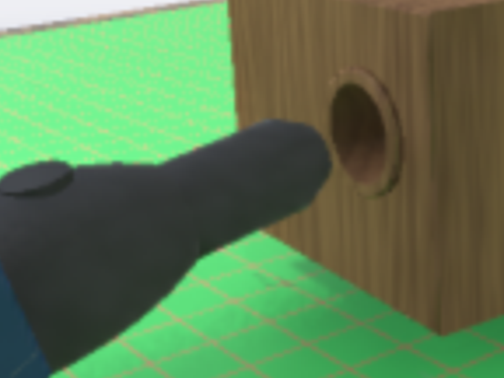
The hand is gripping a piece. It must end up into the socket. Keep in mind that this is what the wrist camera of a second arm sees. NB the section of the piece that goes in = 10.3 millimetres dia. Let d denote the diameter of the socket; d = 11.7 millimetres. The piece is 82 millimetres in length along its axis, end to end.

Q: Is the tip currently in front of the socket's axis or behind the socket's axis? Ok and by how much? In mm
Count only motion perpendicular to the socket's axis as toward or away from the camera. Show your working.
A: Tip at (312, 152), socket at (357, 133)
Gap along the axis ≈ 7.6 mm
Pushed straight in, it lands at (371, 138)
Its miss has a component of 12.7 px toward the viewer
Scale that way ≈ 4.71 px/mm
Offset = 12.7 / 4.71 = 2.7 mm
So: 2.7 mm in front

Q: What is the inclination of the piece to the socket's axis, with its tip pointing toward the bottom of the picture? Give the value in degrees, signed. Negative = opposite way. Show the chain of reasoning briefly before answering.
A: Tip at (312, 152)
30 mm back along its center line: (55, 265)
If it were straight, that would be at (36, 215)
The difference has a component of 52.9 px toward the bottom of the picture
At about 10.85 px/mm, that's 52.9 / 10.85 = 4.9 mm
Its tail end leans asin(4.9 / 30) = 9° that way, so its tip points toward the top of the picture
So: -9

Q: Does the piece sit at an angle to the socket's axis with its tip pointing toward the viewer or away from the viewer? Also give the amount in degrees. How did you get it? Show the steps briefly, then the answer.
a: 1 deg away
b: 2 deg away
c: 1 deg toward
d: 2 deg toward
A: If it were straight, the piece would be seen about 61° from end-on
It's seen about 59° from end-on
Its tail end leans 61 - 59 = 2° toward the viewer, so its tip points away from the viewer
So: b

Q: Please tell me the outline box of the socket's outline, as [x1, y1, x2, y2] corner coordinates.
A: [329, 82, 387, 184]

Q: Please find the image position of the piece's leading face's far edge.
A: (297, 155)

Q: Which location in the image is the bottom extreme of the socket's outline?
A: (369, 184)

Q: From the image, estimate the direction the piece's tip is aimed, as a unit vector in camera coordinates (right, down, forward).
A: [0.78, -0.32, 0.54]
